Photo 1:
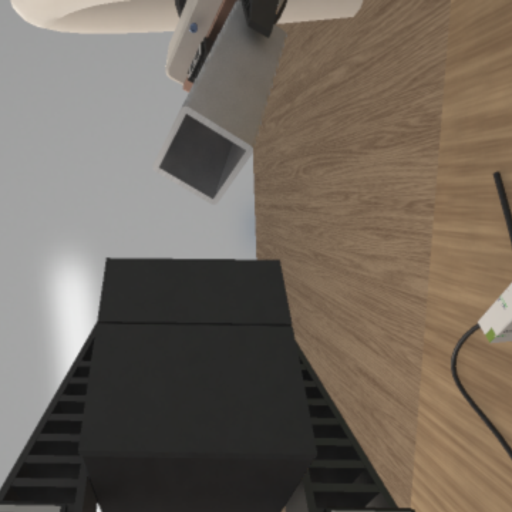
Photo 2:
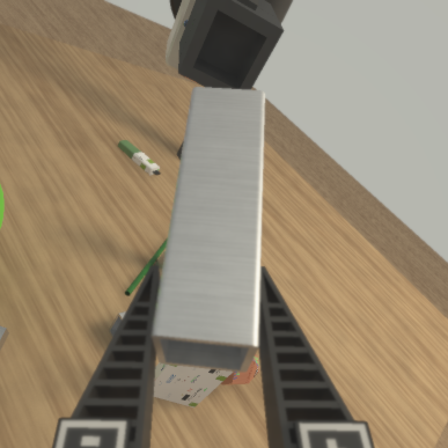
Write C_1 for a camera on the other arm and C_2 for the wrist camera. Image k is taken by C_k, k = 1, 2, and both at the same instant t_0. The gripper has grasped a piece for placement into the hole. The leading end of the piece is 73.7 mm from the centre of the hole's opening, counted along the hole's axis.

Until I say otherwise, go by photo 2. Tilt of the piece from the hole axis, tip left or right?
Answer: right
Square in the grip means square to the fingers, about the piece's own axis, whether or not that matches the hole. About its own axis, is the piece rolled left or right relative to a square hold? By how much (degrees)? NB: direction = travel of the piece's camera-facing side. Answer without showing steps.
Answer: left, 0.6°
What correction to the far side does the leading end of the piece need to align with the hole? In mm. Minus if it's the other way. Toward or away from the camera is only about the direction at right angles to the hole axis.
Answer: -0.6
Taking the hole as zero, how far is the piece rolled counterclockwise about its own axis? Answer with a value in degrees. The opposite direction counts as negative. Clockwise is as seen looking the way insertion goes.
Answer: 24.7
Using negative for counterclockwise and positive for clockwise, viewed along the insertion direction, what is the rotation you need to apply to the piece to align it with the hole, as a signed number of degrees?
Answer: +24.7°
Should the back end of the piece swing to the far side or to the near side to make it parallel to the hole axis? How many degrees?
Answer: near side, 10.8°
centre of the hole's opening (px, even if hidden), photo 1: x=189, y=315
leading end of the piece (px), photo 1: x=200, y=159
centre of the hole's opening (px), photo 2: x=229, y=52
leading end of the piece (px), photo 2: x=225, y=119
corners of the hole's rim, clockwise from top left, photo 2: x=217, y=9, x=267, y=37, x=238, y=90, x=193, y=67
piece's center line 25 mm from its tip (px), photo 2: x=221, y=161
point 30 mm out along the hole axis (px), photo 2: x=233, y=74
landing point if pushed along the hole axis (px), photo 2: x=217, y=57
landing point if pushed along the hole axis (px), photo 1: x=207, y=304
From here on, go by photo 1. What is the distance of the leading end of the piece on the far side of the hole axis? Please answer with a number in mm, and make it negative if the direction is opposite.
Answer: -4.7
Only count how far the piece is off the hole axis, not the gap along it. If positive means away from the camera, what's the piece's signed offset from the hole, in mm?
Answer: -4.7 mm
